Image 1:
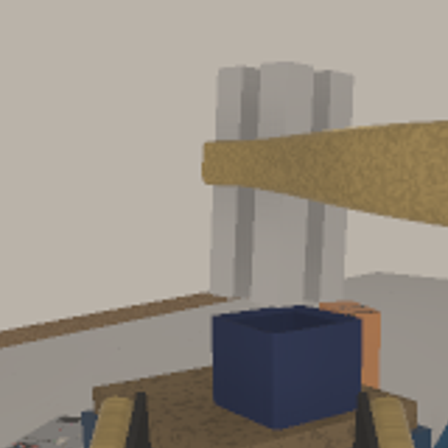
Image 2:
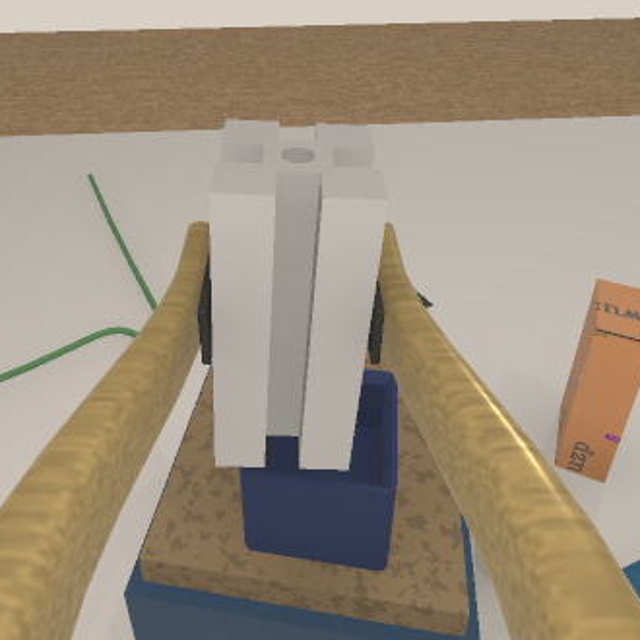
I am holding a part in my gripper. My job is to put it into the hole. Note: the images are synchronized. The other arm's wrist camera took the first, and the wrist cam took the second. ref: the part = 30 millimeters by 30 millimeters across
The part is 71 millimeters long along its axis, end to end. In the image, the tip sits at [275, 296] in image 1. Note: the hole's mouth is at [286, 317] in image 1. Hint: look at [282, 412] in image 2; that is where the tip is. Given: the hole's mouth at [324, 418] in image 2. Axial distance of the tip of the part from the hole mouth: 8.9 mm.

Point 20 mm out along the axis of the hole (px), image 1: [285, 257]
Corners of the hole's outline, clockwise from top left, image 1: [221, 316], [294, 305], [351, 318], [276, 331]
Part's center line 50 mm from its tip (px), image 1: [283, 138]
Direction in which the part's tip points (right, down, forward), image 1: [-0.04, 0.98, 0.20]
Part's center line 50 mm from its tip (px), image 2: [292, 247]
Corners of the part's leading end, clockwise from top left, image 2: [227, 363], [339, 367], [348, 470], [215, 466]
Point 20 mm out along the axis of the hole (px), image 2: [325, 361]
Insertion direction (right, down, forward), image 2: [0.01, 0.89, 0.46]
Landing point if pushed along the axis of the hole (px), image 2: [283, 437]
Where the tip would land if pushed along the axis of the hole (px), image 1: [276, 324]
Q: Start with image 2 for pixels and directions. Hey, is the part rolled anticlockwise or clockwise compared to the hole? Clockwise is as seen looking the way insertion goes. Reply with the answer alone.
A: Anticlockwise
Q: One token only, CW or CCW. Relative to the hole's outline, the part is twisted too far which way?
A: CCW
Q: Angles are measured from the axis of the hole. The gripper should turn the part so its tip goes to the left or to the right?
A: So the tip goes to the right.
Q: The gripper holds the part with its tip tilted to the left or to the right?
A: The tip is tilted to the left.
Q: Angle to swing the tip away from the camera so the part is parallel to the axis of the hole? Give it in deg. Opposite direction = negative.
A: -1
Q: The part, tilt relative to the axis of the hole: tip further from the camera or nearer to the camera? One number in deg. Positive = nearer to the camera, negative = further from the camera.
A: -1
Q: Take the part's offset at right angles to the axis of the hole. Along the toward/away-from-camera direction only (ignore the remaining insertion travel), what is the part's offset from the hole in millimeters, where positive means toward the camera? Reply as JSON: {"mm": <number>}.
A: {"mm": 6}
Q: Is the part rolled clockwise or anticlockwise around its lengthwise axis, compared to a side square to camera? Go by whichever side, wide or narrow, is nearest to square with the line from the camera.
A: Anticlockwise
